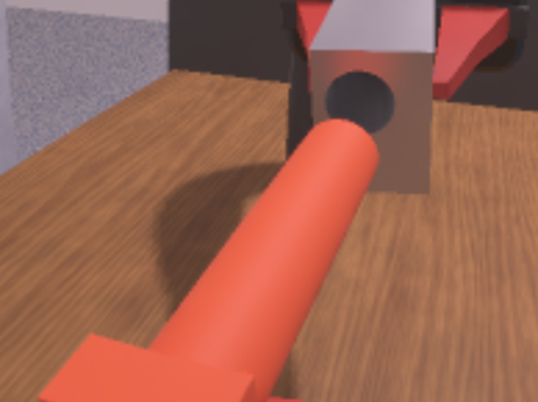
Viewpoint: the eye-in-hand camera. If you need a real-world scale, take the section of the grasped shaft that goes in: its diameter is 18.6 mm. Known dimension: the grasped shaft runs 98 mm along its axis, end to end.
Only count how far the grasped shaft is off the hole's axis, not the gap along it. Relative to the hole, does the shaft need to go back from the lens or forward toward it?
Forward toward the lens, 2.1 mm.
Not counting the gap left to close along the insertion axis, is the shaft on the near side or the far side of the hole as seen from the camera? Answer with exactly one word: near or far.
far
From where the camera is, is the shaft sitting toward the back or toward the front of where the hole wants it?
back
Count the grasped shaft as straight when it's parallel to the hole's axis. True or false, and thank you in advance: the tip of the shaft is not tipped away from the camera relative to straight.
False
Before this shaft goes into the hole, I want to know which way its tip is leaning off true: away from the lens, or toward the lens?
Away from the lens
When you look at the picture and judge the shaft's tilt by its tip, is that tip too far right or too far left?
The tip is too far right.
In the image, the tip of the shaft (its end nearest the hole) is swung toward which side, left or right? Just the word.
right
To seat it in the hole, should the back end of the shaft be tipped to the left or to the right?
right
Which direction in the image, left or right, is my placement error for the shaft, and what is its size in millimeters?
Left, 1.5 mm
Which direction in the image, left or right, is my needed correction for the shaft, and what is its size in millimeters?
Right, 1.5 mm
